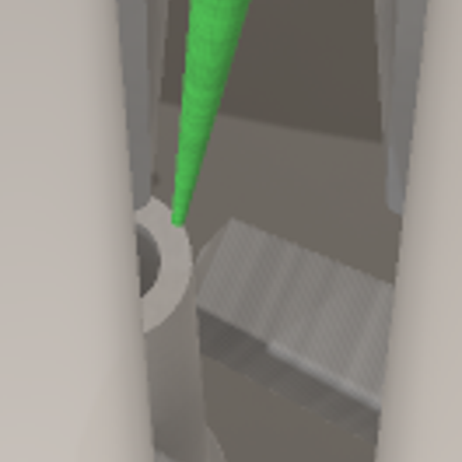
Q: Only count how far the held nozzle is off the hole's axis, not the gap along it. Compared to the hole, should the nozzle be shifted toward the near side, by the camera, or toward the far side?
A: Toward the near side, 0.6 mm.

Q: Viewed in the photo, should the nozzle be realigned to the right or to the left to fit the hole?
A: Left

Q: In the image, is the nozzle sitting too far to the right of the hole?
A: Yes

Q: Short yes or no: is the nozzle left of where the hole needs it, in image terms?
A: No

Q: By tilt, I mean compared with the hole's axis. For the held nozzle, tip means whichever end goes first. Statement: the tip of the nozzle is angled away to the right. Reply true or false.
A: false

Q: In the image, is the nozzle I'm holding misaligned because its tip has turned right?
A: No
